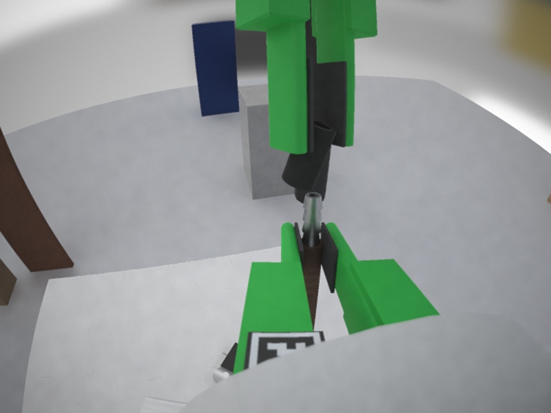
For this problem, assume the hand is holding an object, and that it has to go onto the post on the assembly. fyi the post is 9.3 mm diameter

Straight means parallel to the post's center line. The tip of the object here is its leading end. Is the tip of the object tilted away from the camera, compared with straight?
Yes

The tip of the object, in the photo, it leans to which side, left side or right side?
left

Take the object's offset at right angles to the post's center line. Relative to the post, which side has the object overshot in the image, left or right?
Left

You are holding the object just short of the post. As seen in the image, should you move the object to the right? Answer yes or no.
Yes
